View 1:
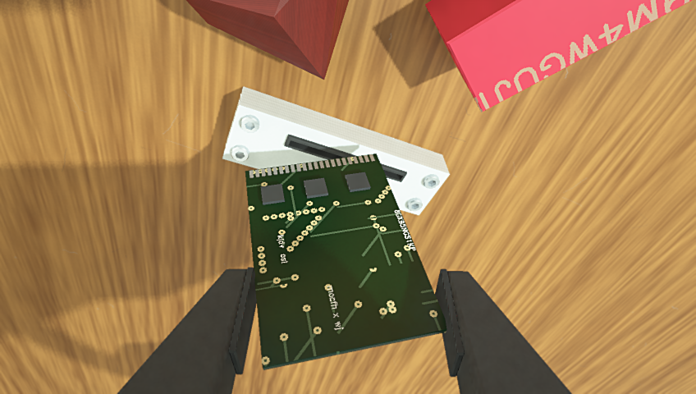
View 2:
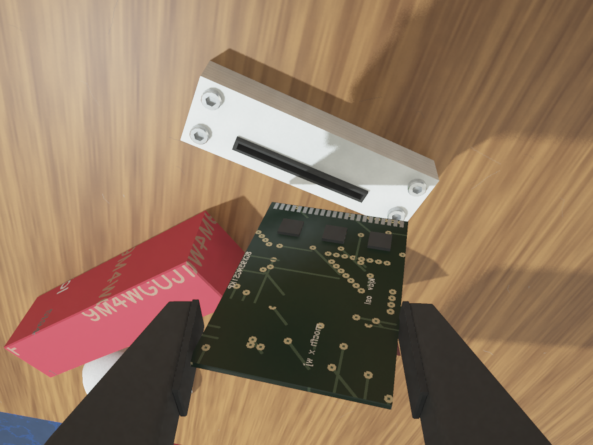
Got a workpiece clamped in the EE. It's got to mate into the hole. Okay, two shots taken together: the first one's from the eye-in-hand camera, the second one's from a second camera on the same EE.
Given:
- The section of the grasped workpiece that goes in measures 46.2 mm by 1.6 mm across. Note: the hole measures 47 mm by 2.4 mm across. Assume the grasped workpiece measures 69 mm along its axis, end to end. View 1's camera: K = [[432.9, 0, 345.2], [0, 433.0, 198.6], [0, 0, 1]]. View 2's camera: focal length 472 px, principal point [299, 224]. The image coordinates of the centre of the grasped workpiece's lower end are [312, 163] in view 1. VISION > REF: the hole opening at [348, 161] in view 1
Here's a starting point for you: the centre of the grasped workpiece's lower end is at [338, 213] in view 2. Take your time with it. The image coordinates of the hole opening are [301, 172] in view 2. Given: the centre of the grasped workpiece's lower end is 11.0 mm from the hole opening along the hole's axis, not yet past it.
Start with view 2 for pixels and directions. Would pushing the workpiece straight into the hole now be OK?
No. Swing the workpiece's back end 9° right and 3° away from the camera, pivoting on its leading end. Roll it 23° clockwise, as seen from its back end. Move the workpiece 13 mm left and 8 mm toward the camera. Then guide it straight in.
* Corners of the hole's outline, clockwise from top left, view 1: [290, 140], [403, 175], [400, 180], [288, 145]
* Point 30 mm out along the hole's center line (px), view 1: [353, 216]
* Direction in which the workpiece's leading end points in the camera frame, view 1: [-0.21, -0.71, 0.67]
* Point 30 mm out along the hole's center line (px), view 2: [294, 228]
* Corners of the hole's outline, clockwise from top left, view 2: [238, 143], [363, 195], [360, 200], [236, 148]
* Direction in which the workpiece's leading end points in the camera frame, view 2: [0.23, -0.57, 0.79]
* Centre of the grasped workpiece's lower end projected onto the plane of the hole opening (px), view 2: [338, 193]
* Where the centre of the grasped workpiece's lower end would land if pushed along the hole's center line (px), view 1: [312, 144]
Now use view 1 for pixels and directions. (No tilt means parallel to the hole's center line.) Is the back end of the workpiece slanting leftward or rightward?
It slants rightward.
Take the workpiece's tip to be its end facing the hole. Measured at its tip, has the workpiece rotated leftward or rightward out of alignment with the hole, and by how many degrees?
Leftward, 9°
